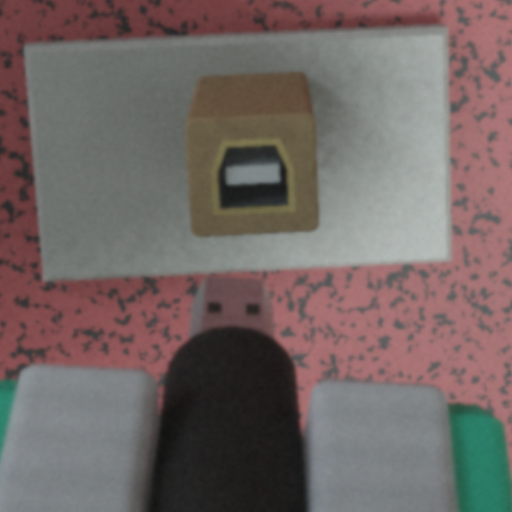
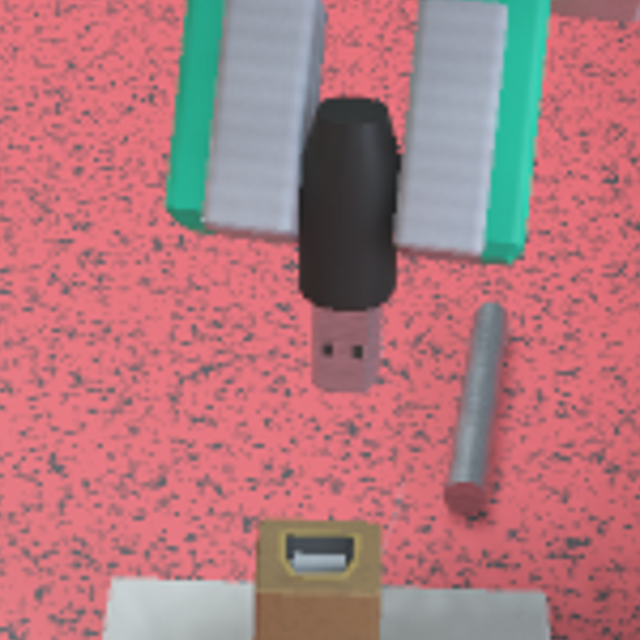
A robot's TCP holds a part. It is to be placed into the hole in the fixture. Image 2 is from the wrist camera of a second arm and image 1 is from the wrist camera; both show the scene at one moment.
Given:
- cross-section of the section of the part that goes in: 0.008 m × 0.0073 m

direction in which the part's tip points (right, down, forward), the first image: [-0.05, -0.25, 0.97]
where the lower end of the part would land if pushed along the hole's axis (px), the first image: x=237, y=223
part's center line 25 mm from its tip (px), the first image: x=228, y=497
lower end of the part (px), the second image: x=344, y=379
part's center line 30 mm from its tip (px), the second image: x=351, y=146
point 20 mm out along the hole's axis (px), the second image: x=324, y=421
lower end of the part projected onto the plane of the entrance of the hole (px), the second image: x=337, y=526
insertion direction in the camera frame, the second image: [-0.07, 0.82, 0.57]
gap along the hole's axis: 22.3 mm
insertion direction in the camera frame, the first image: [-0.03, -0.16, 0.99]
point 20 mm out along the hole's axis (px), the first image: x=251, y=243
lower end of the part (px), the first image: x=232, y=309

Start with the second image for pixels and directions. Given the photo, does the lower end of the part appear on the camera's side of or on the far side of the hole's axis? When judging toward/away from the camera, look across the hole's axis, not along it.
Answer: far side
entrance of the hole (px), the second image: x=319, y=554

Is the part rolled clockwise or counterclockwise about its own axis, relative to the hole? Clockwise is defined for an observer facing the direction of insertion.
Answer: clockwise
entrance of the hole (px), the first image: x=252, y=176

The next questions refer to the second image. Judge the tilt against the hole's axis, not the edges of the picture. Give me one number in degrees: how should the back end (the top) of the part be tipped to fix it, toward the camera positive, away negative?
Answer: +5°

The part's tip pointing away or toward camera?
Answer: toward

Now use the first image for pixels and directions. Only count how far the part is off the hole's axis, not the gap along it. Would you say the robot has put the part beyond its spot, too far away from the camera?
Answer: Yes

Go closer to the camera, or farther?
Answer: Closer.
